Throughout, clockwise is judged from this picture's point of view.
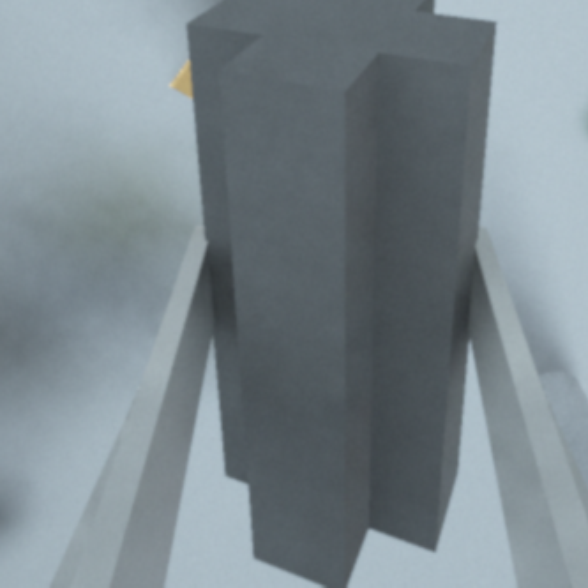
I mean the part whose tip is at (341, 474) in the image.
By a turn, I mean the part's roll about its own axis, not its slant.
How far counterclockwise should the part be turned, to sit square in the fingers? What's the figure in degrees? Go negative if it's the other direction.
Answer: 21
